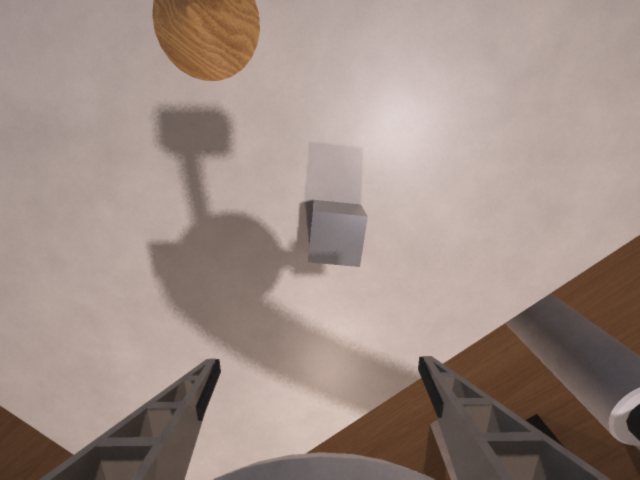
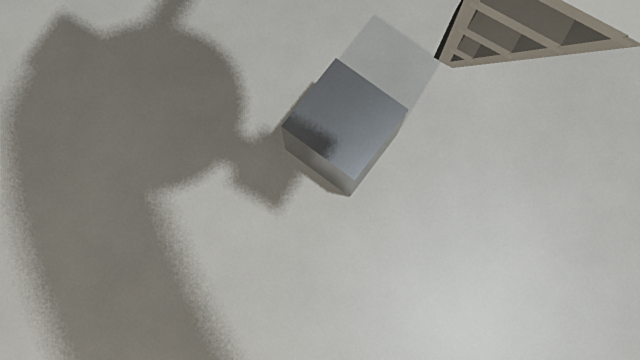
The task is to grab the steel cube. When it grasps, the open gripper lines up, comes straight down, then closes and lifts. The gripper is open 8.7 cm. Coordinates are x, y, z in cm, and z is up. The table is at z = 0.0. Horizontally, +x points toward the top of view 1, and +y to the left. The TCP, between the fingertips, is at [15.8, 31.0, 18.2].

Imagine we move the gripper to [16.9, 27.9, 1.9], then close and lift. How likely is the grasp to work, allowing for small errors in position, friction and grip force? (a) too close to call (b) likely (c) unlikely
b

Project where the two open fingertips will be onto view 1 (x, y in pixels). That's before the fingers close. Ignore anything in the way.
[304, 231] and [401, 230]

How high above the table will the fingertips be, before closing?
1.9 cm
